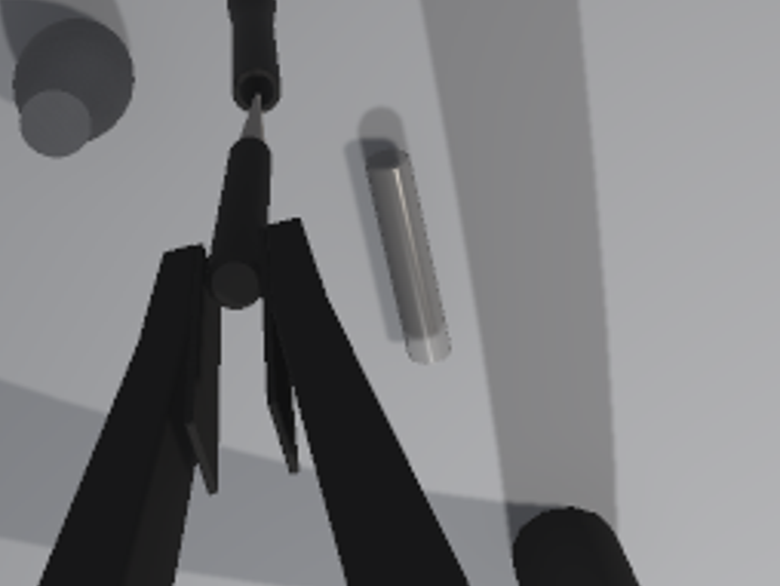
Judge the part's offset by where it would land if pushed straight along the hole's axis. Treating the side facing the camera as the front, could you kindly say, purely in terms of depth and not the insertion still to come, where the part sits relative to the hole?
Behind it
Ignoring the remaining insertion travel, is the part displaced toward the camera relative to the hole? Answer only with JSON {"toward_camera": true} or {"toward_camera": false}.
{"toward_camera": false}
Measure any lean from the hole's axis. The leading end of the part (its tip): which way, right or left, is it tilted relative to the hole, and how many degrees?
Right, 2°
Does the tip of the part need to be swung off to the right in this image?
No.
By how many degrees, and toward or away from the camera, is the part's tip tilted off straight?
7 degrees, away from the camera.
